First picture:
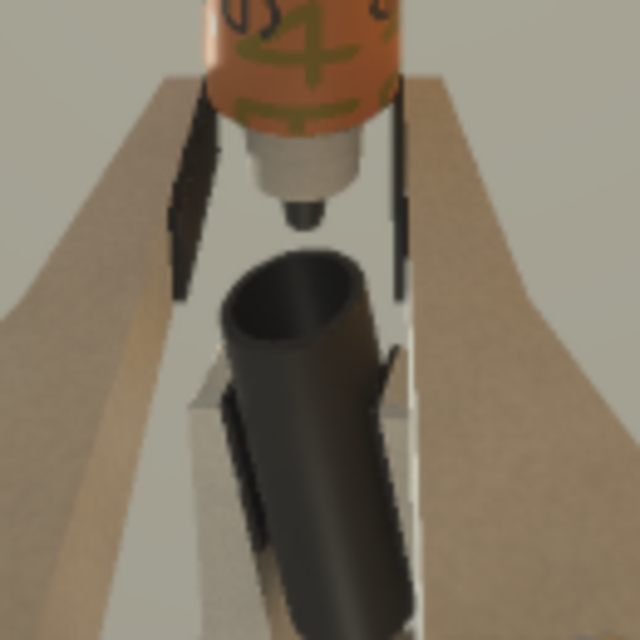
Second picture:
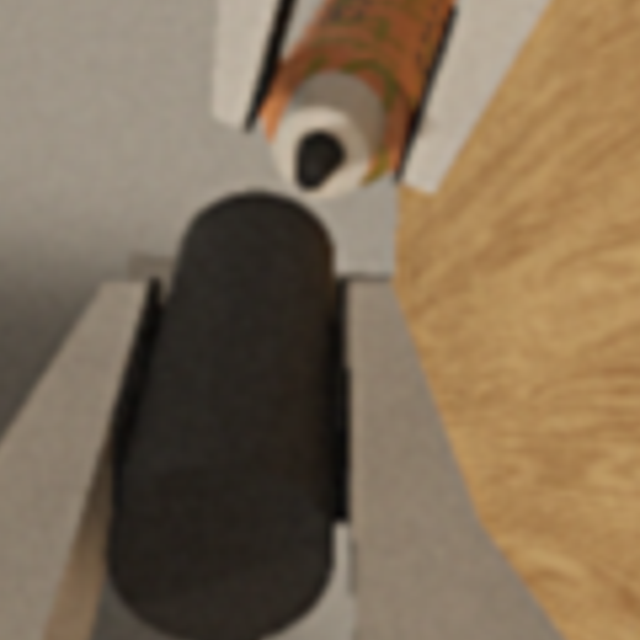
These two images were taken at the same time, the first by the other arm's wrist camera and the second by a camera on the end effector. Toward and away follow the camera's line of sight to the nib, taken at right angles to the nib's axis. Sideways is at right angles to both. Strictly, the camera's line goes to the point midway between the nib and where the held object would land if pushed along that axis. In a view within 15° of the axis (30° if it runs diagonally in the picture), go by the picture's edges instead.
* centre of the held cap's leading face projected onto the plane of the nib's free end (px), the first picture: [291, 197]
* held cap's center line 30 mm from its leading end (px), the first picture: [341, 514]
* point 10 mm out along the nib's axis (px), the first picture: [304, 298]
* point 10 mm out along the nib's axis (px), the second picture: [288, 221]
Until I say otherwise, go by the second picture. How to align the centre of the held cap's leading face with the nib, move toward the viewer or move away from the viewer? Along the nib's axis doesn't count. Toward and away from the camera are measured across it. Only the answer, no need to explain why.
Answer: toward
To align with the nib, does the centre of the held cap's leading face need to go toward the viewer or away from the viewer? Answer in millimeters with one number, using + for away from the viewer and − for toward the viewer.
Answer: -4
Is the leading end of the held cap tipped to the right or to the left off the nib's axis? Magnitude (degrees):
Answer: left, 11°
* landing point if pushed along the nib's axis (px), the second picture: [286, 200]
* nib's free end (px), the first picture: [304, 219]
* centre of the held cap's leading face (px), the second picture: [257, 259]
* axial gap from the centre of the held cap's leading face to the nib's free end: 13 mm
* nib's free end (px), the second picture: [308, 177]
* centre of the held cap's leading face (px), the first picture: [292, 295]
